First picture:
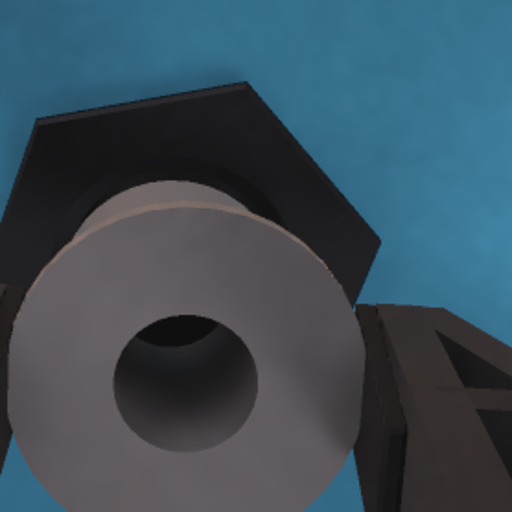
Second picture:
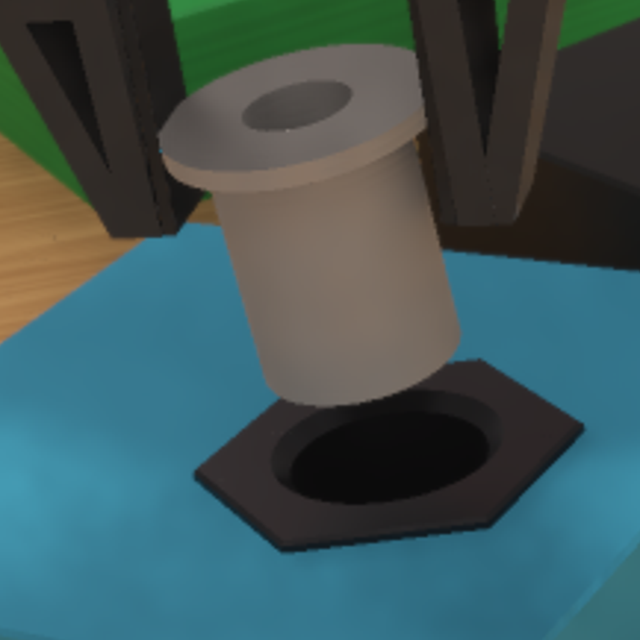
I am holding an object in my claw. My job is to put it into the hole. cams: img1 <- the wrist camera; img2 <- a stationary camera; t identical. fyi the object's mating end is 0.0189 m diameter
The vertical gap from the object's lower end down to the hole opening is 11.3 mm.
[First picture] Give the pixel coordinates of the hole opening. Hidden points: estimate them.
(172,277)

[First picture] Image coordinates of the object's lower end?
(170,290)

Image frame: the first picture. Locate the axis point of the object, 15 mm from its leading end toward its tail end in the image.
(178,340)

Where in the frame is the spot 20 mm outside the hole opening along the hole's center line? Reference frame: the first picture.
(166,353)

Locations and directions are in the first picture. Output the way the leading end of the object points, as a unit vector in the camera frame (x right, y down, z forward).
[0.04, -0.25, 0.97]

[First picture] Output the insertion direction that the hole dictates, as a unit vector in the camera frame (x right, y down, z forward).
[0.10, -0.31, 0.94]

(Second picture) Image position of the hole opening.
(386,444)

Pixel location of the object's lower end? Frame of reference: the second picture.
(362,352)

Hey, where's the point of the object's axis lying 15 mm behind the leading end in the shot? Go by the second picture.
(325,212)

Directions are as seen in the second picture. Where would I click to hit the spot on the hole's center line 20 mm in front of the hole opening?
(355,257)

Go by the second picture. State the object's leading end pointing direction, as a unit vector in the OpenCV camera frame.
[0.21, 0.86, 0.46]

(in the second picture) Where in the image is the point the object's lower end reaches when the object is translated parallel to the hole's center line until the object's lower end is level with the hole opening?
(380,457)

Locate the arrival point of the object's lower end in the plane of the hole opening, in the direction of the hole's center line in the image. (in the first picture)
(174,251)

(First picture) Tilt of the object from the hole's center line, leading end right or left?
left

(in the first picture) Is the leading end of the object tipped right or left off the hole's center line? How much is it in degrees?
4° left

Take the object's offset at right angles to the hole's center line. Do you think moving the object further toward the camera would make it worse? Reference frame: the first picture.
Yes

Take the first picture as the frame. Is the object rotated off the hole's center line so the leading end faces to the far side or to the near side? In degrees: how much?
4° to the far side

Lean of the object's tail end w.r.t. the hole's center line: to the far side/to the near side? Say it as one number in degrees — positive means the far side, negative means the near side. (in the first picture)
-4

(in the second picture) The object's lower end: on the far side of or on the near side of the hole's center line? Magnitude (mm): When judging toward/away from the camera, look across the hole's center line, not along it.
2 mm to the near side
